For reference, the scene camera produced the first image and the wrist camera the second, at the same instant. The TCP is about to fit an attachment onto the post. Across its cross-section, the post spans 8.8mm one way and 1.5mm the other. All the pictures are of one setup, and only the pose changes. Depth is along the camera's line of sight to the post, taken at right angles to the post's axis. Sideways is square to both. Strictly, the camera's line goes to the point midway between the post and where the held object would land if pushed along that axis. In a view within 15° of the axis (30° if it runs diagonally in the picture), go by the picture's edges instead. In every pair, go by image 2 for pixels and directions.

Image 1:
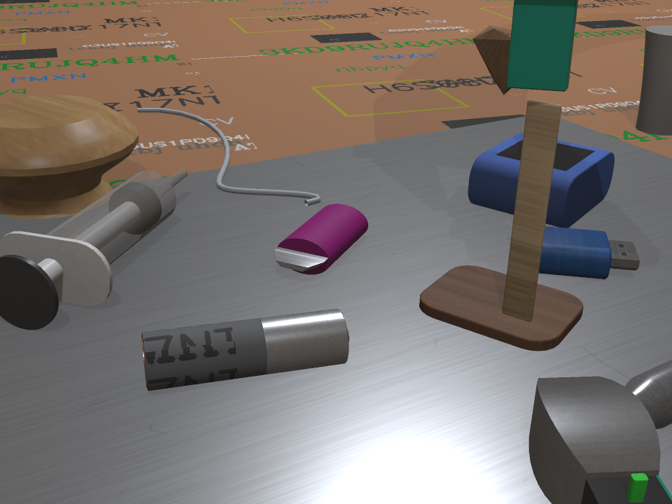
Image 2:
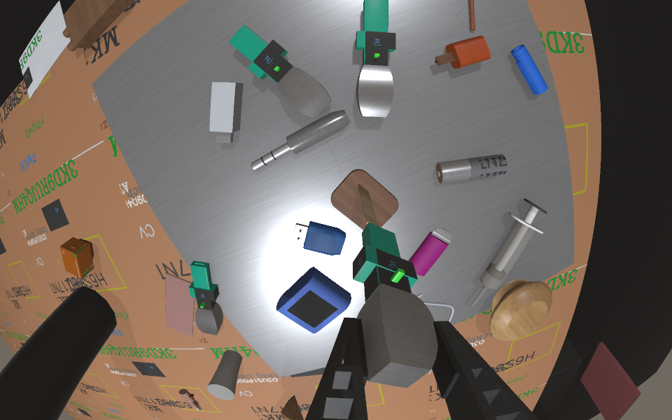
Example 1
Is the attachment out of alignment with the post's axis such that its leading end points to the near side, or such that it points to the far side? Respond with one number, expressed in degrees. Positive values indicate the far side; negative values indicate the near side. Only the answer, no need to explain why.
-6.7

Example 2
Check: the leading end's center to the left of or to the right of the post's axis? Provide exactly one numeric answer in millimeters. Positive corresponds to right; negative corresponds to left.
+1.4

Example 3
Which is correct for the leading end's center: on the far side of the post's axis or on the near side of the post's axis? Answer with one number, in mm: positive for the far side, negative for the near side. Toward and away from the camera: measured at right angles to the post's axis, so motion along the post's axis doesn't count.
+1.7

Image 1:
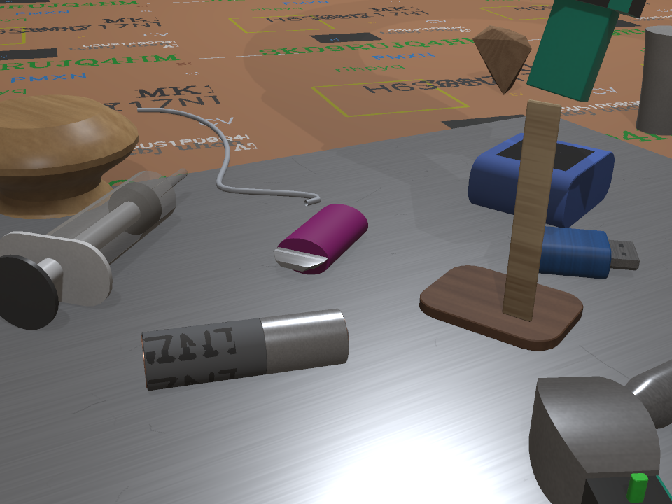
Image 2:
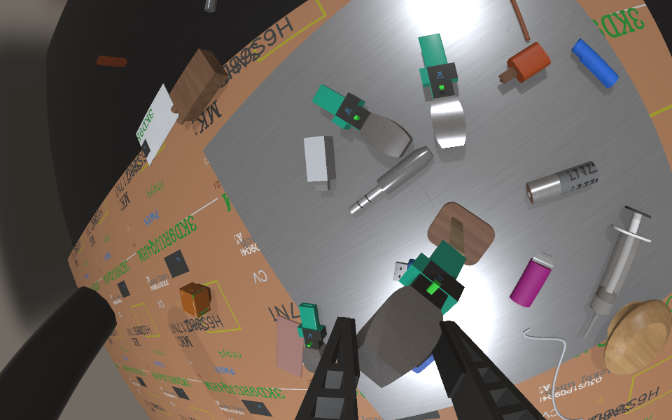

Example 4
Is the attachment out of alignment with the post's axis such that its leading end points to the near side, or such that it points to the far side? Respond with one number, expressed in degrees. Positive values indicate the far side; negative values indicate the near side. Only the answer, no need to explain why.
-8.3

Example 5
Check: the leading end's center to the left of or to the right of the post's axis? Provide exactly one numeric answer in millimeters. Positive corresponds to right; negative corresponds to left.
-2.7

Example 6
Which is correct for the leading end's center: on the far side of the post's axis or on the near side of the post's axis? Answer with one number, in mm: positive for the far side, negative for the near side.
+0.2

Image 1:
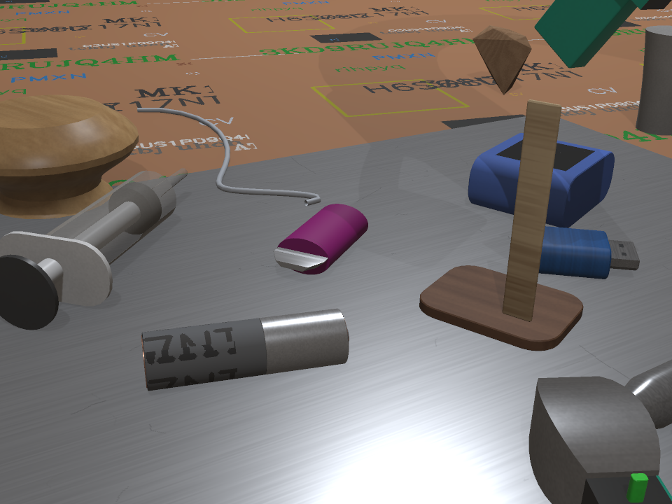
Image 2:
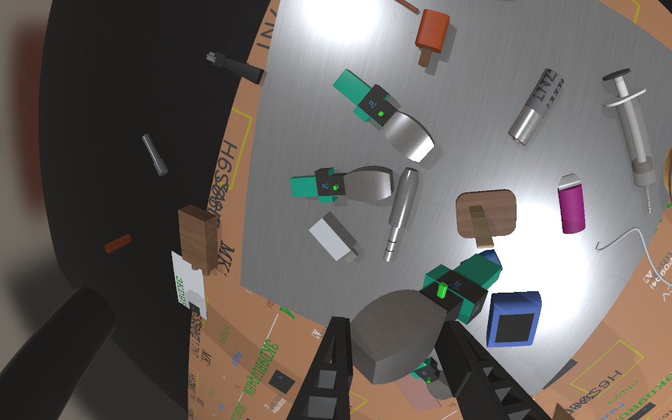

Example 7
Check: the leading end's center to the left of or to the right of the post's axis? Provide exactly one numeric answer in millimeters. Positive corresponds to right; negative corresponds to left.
-1.2

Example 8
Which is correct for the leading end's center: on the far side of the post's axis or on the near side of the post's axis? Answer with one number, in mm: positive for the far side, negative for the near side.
+2.6

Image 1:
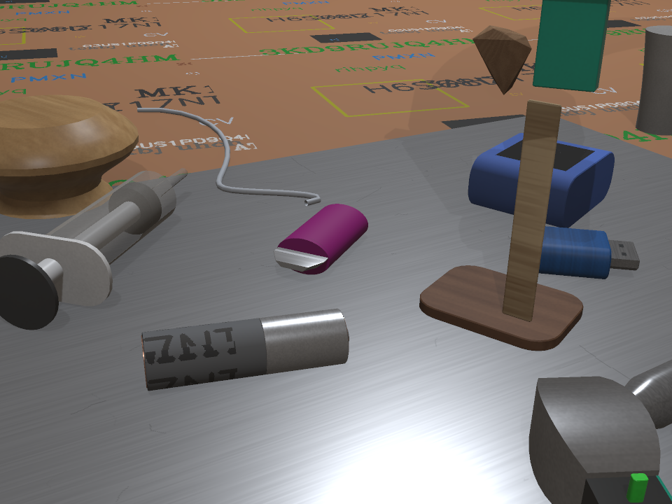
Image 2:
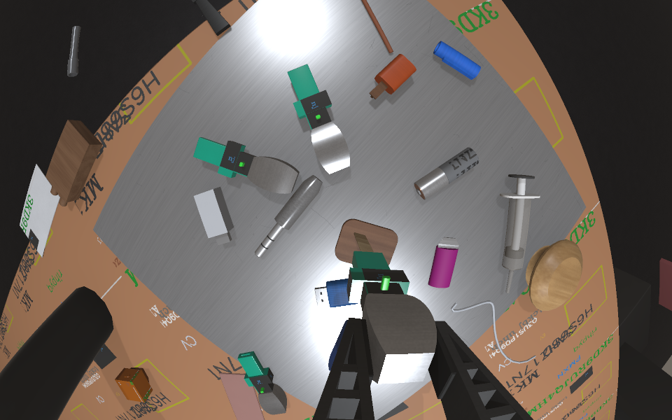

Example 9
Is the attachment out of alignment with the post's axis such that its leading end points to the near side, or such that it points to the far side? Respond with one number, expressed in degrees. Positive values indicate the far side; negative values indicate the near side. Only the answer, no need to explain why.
-4.8

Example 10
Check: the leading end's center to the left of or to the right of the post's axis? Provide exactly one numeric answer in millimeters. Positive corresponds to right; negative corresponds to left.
-1.4

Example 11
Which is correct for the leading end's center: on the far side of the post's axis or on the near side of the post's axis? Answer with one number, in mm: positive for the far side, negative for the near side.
-8.1
